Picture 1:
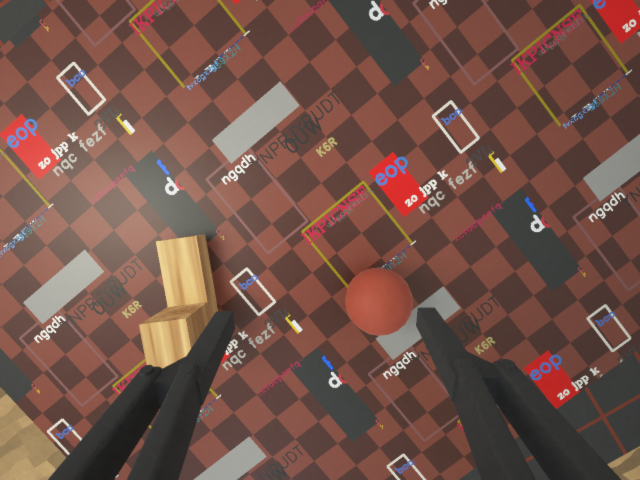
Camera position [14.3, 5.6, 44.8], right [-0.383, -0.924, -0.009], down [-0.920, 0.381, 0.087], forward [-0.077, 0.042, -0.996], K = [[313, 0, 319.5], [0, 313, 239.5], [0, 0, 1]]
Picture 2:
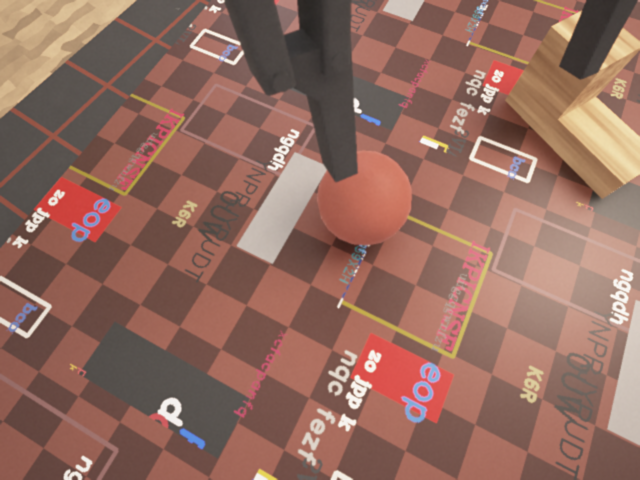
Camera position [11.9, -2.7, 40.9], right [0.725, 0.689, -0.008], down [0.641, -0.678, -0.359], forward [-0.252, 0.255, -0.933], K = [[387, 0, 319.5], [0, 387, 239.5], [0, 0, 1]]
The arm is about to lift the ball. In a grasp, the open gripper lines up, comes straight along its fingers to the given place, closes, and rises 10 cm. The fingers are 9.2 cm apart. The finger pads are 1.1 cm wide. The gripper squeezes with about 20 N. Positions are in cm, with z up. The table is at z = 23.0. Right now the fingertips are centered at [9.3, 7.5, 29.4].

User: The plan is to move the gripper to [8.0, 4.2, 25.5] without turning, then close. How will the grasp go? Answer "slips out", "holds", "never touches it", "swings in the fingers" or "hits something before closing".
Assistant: holds

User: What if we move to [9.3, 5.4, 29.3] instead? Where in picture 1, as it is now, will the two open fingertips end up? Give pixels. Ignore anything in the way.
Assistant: [272, 304] and [454, 301]

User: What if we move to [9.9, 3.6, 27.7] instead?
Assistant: [303, 274] and [470, 271]
